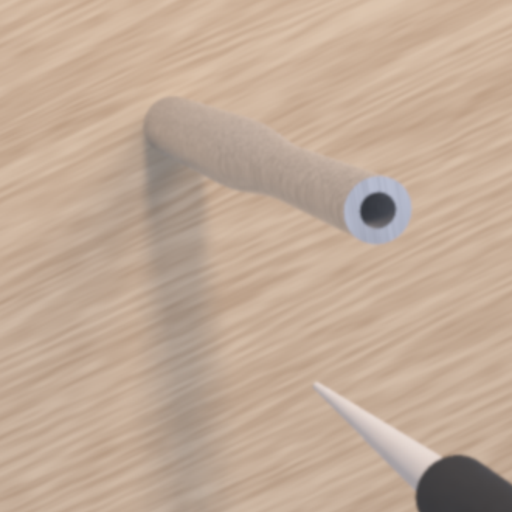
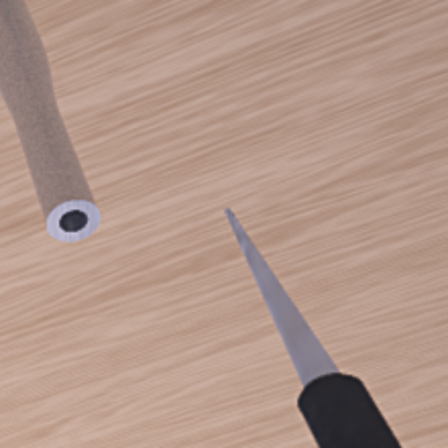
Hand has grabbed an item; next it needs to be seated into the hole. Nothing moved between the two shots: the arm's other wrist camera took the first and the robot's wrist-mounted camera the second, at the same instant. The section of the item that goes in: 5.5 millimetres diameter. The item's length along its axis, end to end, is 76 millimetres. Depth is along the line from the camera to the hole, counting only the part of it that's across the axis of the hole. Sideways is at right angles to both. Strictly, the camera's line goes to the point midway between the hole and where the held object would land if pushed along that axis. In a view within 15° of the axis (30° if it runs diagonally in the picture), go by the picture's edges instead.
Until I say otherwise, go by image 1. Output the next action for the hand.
Move the item 28 mm toward the top of the picture and 5 mm further from the camera. Then push it straight in.
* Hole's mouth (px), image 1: [377, 210]
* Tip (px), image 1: [316, 386]
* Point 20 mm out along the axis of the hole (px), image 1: [442, 236]
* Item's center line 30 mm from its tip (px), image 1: [423, 469]
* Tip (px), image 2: [227, 210]
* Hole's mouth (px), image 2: [73, 221]
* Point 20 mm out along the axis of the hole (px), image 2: [98, 291]
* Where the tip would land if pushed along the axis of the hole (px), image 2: [183, 136]
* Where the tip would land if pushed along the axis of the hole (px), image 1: [261, 337]

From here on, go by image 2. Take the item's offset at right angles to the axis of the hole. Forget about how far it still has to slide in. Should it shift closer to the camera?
No

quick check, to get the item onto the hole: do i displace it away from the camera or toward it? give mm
away from the camera, 10 mm
